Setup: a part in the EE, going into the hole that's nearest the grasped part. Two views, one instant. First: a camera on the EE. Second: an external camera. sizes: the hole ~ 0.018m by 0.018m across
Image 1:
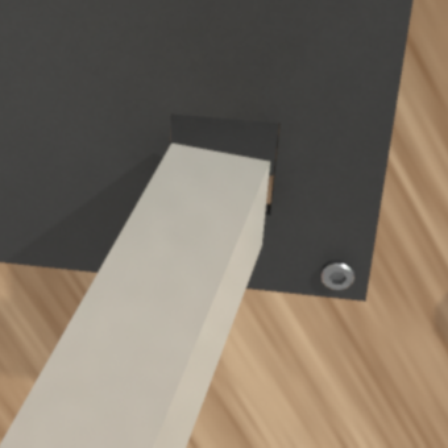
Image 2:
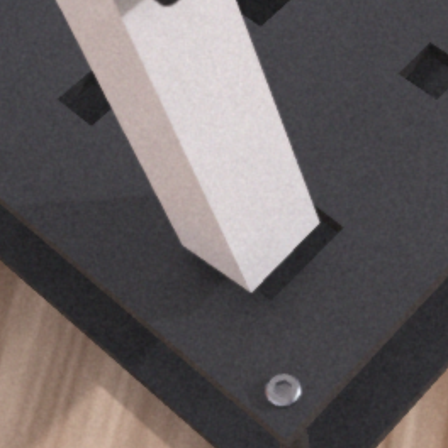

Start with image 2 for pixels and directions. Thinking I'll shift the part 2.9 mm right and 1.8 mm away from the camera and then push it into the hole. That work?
Not yet. Tilt the part's rear end 7.7° right and 8.6° towards the camera, pivoting on its tip. Then make that move, and slide it straight in.
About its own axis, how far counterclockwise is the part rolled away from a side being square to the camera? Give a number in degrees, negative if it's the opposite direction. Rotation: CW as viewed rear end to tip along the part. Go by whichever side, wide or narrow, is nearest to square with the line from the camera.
26.3
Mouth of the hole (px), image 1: x=221, y=165
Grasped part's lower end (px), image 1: x=217, y=194
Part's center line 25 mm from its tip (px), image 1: x=177, y=279
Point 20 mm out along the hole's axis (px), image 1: x=217, y=230
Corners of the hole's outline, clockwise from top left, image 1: x=171, y=114, x=280, y=123, x=270, y=215, x=165, y=205
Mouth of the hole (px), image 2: x=268, y=233
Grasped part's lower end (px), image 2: x=250, y=233
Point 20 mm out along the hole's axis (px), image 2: x=256, y=171
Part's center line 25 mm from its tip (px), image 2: x=208, y=139
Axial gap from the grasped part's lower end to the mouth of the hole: 4.0 mm
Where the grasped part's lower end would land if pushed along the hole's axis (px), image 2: x=252, y=245
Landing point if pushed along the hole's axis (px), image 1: x=217, y=182
